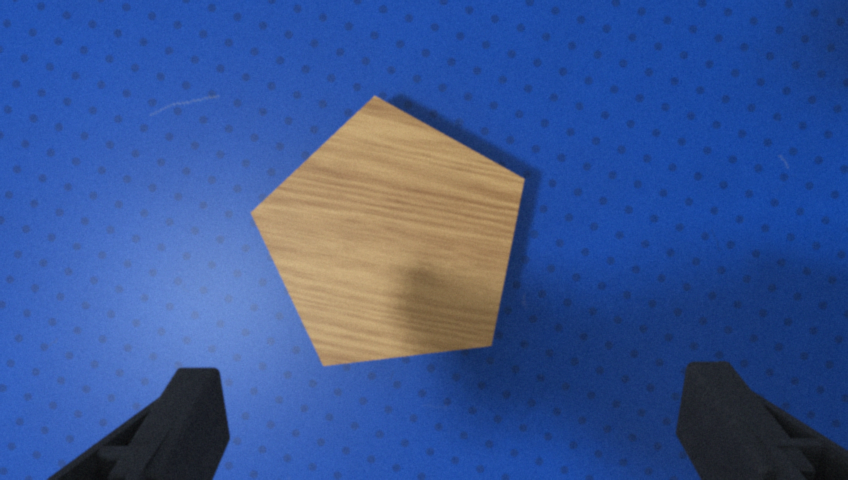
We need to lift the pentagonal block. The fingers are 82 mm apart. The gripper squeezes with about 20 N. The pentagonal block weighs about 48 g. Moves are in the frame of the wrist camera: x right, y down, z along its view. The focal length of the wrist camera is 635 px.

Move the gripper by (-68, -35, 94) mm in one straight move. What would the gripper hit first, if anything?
The pentagonal block

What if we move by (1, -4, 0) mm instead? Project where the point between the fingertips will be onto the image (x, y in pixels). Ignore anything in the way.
(459, 380)

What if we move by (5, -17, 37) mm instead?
(468, 290)

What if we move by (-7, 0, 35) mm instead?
(417, 363)

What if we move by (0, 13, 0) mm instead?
(452, 474)

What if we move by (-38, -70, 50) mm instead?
(295, 83)

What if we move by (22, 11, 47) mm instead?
(531, 398)
